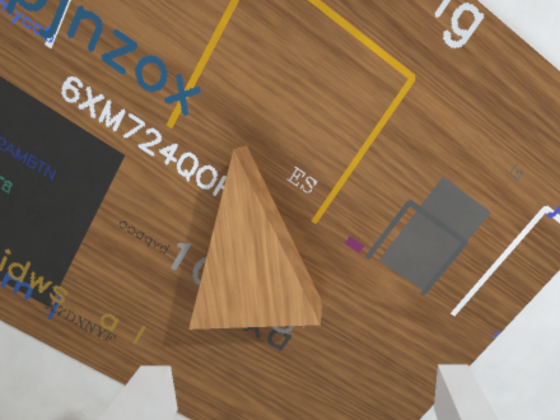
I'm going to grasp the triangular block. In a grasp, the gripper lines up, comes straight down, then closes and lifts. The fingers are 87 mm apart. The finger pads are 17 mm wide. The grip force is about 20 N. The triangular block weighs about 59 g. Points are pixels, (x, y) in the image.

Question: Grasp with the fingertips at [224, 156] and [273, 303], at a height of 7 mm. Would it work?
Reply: No
